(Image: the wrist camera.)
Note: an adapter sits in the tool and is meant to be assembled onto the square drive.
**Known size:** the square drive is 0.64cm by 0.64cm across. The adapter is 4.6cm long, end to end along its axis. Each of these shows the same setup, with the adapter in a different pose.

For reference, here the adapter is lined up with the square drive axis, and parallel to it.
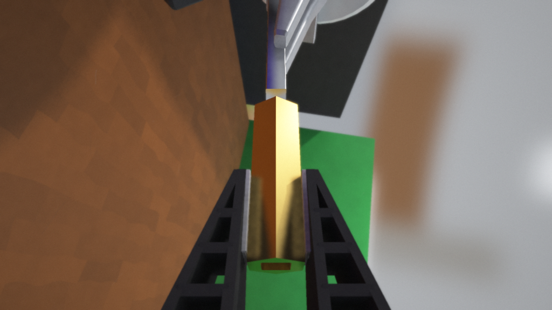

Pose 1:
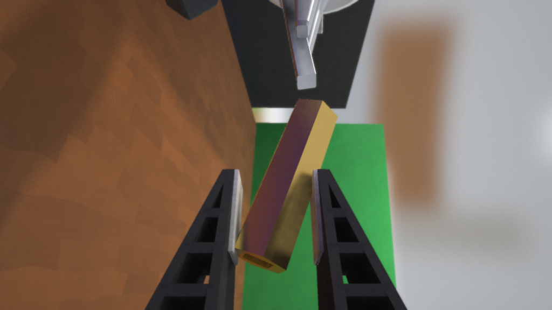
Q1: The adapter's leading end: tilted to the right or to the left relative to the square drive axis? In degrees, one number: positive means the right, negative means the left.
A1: 25.7
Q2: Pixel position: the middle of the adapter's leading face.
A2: (314, 113)
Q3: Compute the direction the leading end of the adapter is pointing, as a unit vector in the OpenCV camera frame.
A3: [0.35, -0.80, 0.48]

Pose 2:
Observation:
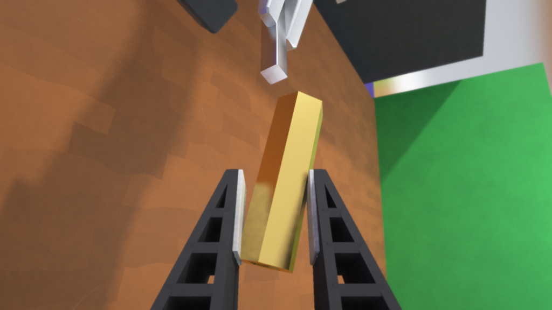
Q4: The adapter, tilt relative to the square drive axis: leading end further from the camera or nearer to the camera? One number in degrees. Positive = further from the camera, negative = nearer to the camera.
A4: -7.2
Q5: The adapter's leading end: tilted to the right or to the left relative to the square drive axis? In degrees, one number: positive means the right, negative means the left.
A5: 13.4
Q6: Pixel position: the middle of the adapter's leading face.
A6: (301, 105)
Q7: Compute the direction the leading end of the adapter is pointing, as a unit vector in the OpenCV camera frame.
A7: [0.22, -0.89, 0.40]
